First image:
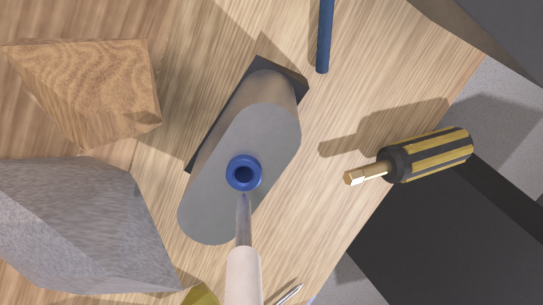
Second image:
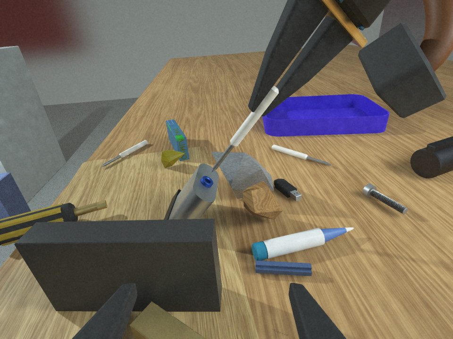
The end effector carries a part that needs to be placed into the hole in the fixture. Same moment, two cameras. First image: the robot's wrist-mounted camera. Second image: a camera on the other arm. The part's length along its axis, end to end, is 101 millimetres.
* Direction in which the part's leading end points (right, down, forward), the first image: [-0.06, -0.34, 0.94]
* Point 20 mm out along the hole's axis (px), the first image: [240, 203]
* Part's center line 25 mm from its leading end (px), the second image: [225, 154]
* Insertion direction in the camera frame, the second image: [-0.56, 0.71, 0.44]
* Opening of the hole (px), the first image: [243, 175]
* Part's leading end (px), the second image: [211, 172]
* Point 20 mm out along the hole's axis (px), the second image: [218, 166]
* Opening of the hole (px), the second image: [208, 180]
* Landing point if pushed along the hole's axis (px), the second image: [206, 178]

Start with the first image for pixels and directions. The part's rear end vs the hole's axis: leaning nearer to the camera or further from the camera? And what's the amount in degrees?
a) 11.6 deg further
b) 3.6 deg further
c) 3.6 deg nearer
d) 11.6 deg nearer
c

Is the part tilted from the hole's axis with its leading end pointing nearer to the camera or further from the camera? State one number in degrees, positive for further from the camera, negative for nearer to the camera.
3.6
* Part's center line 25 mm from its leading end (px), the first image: [243, 230]

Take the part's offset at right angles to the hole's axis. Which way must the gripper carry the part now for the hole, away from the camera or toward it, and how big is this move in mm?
Toward the camera, 2.2 mm.

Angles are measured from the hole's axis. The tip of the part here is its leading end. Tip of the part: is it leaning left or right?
Left.

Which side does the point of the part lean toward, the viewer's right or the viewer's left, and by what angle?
The viewer's left, 2.7°
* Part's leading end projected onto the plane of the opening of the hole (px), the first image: [245, 181]
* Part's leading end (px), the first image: [243, 193]

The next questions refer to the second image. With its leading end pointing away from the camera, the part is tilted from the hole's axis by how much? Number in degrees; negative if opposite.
4.5

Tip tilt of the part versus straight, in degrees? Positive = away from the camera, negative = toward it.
+4.5°

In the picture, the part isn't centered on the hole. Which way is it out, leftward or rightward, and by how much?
Leftward, 2.0 mm

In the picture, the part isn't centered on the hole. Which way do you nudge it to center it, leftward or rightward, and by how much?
Rightward, 2.0 mm
